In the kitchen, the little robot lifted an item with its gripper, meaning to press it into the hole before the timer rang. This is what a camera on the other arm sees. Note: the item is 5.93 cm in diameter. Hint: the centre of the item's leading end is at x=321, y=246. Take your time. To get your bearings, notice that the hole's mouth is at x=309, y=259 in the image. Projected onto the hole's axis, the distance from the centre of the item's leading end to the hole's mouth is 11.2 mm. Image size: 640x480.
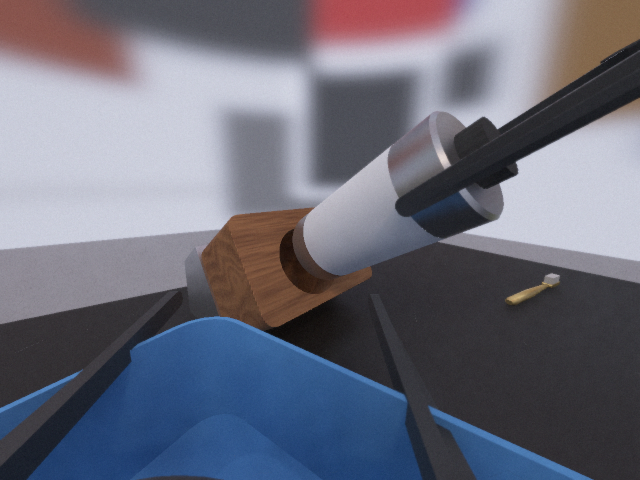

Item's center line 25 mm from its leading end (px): x=339, y=236
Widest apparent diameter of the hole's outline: 70 px
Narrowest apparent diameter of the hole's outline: 51 px
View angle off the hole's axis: 44°
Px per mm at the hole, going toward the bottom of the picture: 1.2
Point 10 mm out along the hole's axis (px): x=316, y=255
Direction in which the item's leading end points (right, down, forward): [-0.56, 0.34, 0.76]
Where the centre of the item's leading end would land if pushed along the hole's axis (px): x=313, y=251
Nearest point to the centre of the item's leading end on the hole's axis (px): x=317, y=254
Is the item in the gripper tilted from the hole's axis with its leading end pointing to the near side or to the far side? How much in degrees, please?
7° to the far side
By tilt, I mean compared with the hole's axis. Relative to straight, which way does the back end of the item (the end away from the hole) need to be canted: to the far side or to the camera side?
Far side
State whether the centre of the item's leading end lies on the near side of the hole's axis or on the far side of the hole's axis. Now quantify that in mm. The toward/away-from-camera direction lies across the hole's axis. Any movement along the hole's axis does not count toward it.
9.4 mm to the far side
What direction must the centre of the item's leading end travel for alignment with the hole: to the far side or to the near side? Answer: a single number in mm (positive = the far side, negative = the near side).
-9.4
